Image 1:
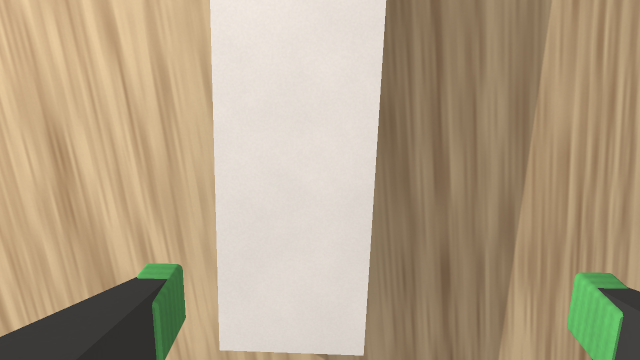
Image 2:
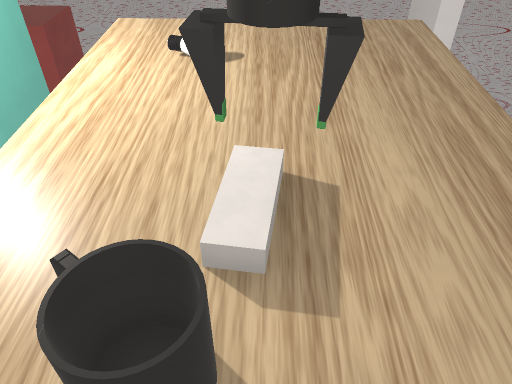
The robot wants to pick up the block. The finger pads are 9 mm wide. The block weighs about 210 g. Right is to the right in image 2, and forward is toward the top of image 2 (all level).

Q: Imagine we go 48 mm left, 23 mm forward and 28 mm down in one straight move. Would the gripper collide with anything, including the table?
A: No
